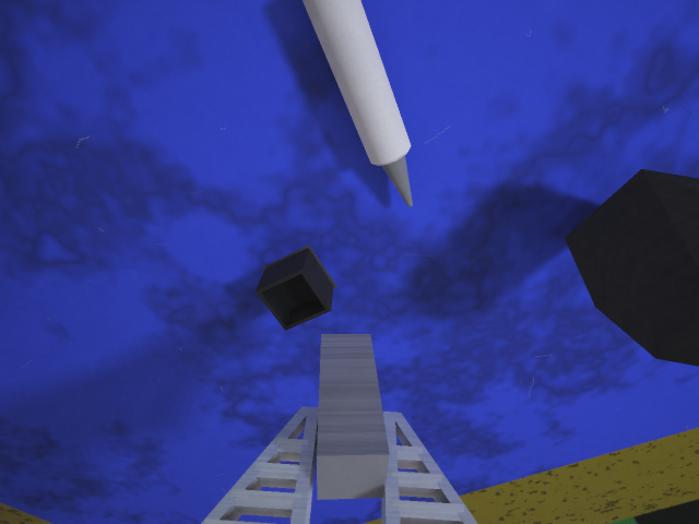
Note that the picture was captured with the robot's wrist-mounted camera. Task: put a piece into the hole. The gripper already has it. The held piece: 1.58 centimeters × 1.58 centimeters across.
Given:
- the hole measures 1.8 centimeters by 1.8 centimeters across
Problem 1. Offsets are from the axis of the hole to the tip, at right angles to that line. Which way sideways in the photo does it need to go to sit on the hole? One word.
left
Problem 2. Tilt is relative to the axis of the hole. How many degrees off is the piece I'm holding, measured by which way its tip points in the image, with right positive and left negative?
-3°
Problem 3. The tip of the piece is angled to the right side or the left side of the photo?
It is angled to the left side.
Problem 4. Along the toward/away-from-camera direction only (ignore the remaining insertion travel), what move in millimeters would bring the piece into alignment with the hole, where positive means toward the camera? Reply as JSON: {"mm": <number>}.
{"mm": 1}
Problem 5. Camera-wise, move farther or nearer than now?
Nearer
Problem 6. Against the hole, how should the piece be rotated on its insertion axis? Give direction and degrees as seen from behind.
Anticlockwise 30°
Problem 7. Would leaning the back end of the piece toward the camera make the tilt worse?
Yes
